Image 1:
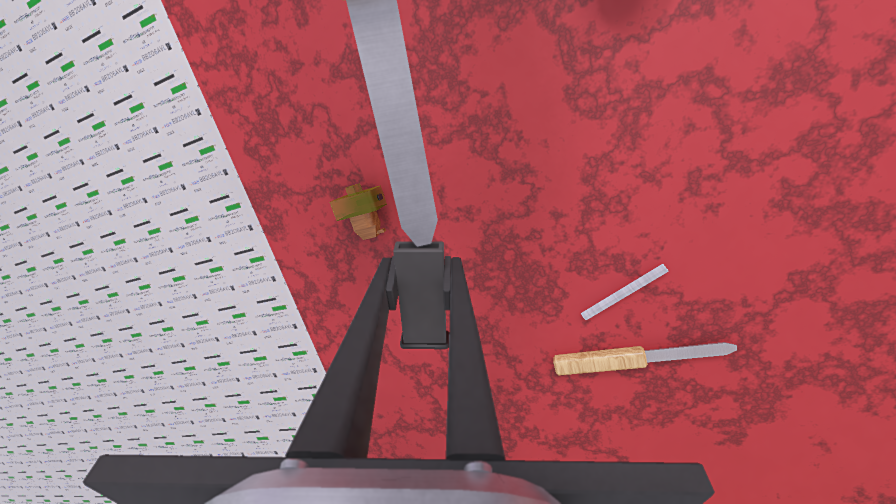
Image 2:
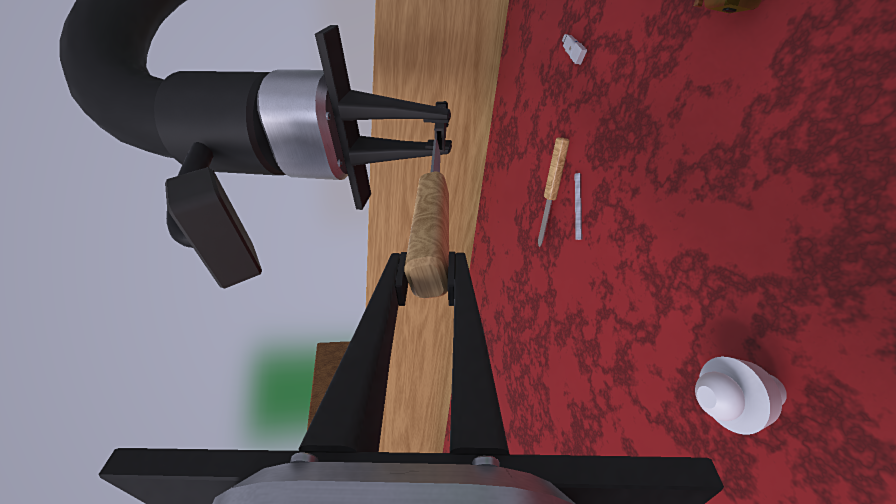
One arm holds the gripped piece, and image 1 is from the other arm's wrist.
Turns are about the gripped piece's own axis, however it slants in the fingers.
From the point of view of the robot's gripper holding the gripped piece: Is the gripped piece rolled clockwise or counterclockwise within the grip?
counterclockwise
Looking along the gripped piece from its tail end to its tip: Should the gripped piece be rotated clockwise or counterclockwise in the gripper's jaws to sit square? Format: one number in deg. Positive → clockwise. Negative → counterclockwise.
+12
